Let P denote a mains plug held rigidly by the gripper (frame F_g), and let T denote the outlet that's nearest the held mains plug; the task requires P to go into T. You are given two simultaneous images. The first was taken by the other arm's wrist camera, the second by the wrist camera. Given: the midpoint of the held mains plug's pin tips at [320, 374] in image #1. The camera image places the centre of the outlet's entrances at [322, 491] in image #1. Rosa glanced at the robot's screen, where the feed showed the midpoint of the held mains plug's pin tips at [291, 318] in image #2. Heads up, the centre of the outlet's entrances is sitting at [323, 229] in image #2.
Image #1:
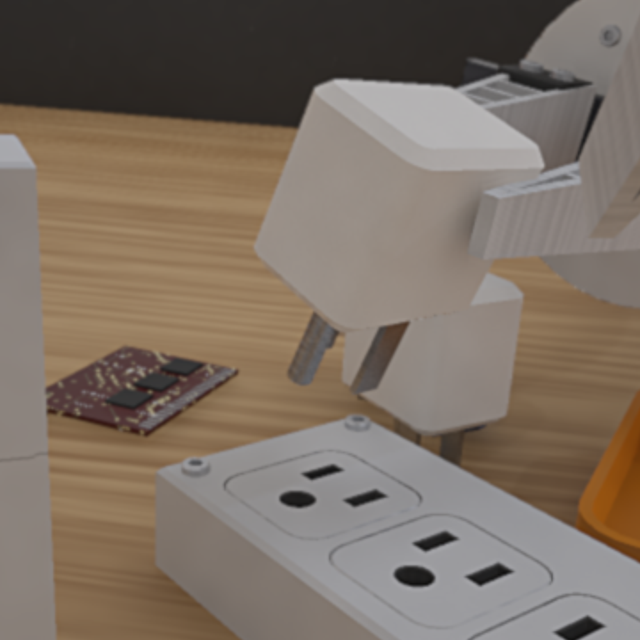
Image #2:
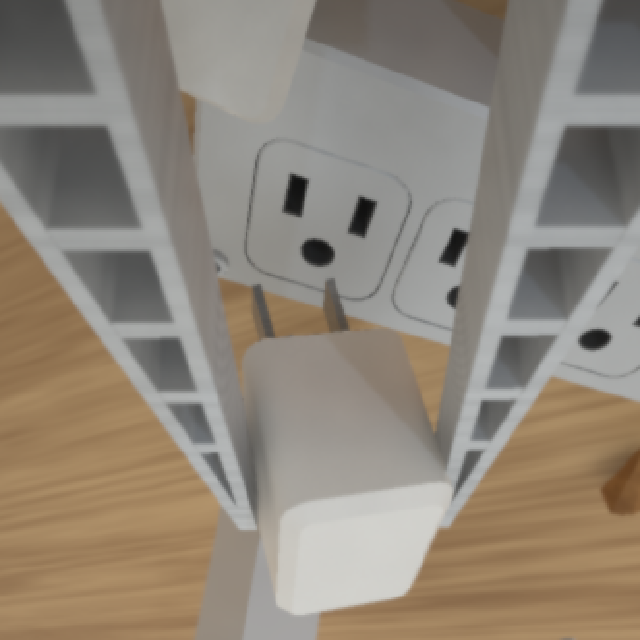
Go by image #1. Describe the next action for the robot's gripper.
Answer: Swing the mains plug's back end 18.0° left and 10.6° farther from the camera, pivoting on its tip. Roll it 7.4° clockwise, as seen from its back end. Shift the mains plug 2 mm right and 3 mm closer to the camera. Then guide it straight in.
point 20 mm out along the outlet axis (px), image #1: [329, 392]
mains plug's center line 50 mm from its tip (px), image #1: [436, 121]
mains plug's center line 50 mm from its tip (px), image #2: [358, 560]
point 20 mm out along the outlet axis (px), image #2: [309, 313]
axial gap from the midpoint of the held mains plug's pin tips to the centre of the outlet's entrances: 22 mm
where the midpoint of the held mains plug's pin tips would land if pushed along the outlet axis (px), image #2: [308, 223]
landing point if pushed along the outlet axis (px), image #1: [313, 484]
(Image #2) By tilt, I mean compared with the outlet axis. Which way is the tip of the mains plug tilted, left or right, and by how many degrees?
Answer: Left, 19.9 degrees
